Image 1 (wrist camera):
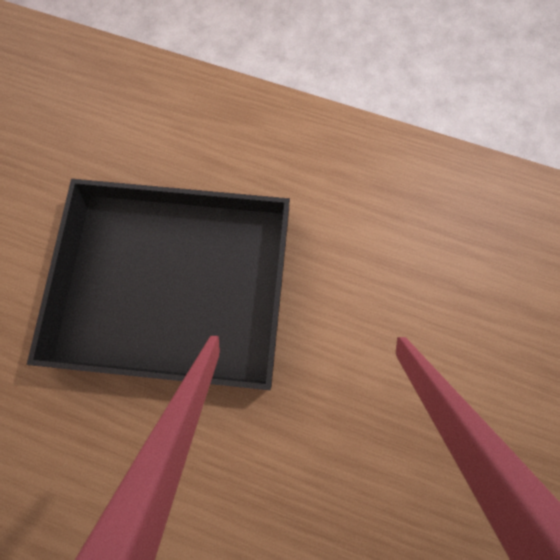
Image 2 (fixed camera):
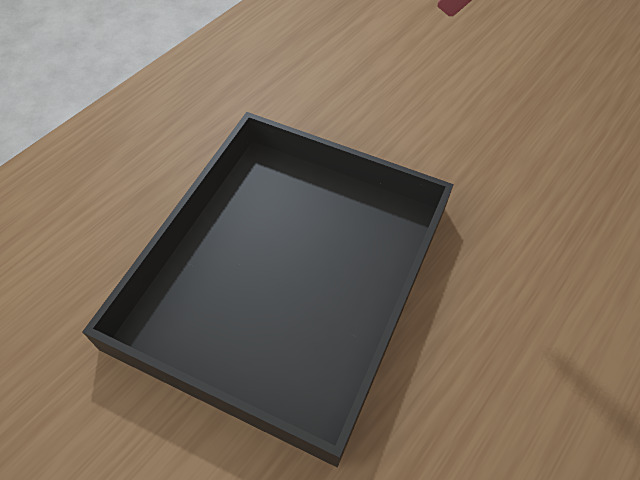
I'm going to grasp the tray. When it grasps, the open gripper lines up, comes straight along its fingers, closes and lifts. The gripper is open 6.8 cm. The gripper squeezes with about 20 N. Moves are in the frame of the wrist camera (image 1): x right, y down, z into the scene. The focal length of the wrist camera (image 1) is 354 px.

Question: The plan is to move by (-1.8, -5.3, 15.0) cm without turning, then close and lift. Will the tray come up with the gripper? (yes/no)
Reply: yes
